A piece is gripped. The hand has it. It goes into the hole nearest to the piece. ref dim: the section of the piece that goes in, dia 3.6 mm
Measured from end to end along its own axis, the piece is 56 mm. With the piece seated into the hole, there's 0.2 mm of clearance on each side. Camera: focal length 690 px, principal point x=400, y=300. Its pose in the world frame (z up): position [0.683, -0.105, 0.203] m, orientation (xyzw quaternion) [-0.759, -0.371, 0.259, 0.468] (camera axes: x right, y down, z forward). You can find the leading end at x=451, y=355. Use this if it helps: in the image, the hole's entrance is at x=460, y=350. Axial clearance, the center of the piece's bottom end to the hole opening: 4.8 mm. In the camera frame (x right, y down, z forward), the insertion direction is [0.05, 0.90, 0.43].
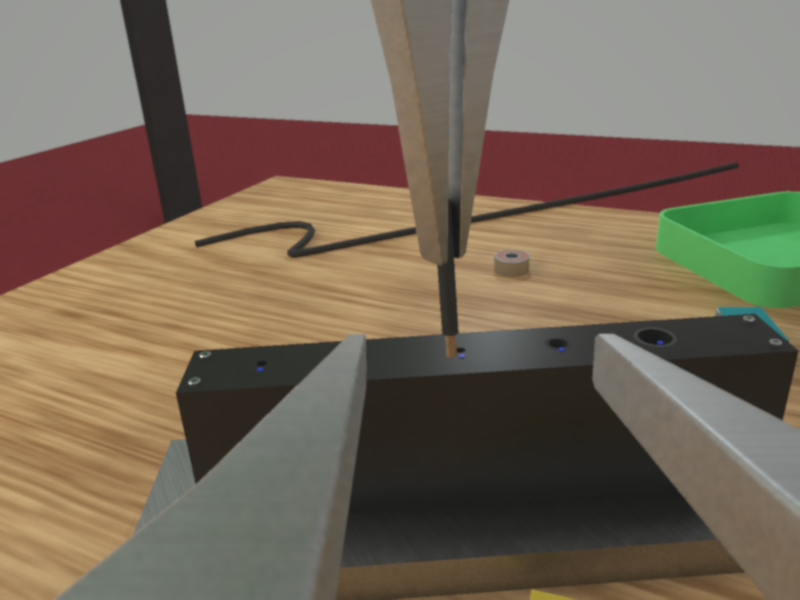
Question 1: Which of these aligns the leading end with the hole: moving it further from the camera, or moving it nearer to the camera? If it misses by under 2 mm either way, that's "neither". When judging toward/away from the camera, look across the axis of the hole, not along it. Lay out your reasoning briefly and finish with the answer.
Leading end at x=451, y=355, hole at x=460, y=350
Gap along the axis ≈ 4.8 mm
Pushed straight in, it lands at x=452, y=367
Its miss has a component of 17.1 px nearer to the camera
Scale that way ≈ 1.4 px/mm
Offset = 17.1 / 1.4 = 12.2 mm
Answer: Further
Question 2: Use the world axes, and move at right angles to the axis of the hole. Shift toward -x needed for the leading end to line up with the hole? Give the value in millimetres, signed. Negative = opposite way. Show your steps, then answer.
Move to the right ≈ 3.0 mm, along [0.64, 0.77, 0.00]
Move further from the camera ≈ 12.3 mm, along [-0.77, 0.64, 0.00]
x: 3.0 × 0.64 + 12.3 × -0.77 = -7.6 mm
Answer: +7.6
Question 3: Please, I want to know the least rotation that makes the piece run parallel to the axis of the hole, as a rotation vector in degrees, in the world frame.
[0, 3, 0]
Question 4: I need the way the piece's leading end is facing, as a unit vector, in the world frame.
[0.06, 0.01, -1.00]
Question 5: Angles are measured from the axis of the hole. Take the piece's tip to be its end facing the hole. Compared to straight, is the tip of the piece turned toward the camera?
Yes
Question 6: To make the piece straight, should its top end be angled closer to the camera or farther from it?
It should be angled closer to the camera.
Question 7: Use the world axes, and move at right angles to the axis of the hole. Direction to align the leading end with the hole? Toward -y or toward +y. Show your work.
Move to the right ≈ 3.0 mm, along [0.64, 0.77, 0.00]
Move further from the camera ≈ 12.3 mm, along [-0.77, 0.64, 0.00]
y: 3.0 × 0.77 + 12.3 × 0.64 = 10.2 mm
Answer: +y
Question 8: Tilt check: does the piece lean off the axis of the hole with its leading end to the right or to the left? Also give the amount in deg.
3° right
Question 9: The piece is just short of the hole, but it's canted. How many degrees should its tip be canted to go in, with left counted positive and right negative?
+3°
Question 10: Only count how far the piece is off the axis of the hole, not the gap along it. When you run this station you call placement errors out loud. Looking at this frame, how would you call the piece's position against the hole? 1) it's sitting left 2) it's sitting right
1
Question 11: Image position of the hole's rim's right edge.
x=465, y=349
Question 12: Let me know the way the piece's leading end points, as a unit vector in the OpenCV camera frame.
[0.09, 0.92, 0.39]
